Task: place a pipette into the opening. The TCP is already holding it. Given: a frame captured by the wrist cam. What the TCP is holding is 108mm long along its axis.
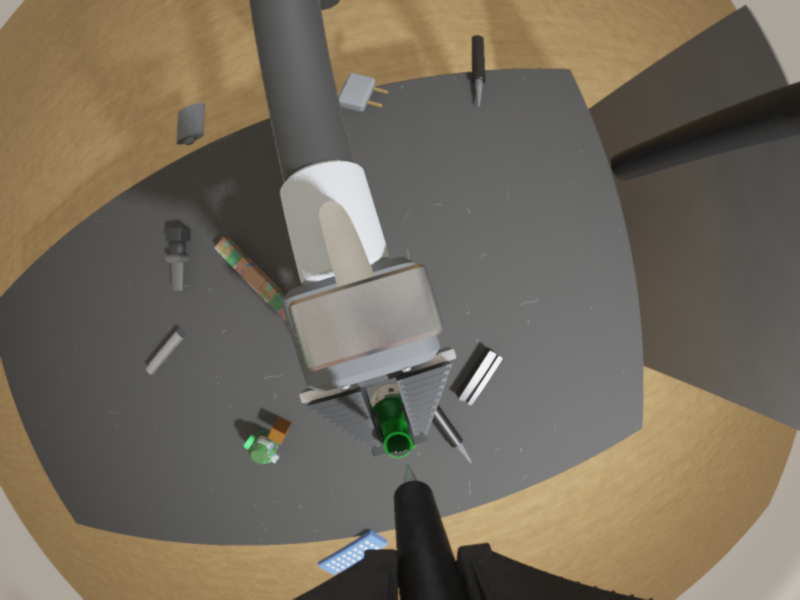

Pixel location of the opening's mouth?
(398, 445)

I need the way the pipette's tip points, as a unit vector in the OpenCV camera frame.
[-0.04, 0.14, 0.99]

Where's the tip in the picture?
(407, 465)

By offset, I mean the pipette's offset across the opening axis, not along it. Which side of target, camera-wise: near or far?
Far.

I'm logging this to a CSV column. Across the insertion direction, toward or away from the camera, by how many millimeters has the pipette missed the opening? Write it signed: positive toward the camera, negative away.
-5.5

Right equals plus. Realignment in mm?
-3.2 mm

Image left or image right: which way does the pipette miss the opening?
Image right

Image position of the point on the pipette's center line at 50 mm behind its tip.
(416, 513)

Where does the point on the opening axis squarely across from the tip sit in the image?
(399, 456)

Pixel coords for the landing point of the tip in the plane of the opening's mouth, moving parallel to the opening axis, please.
(405, 453)
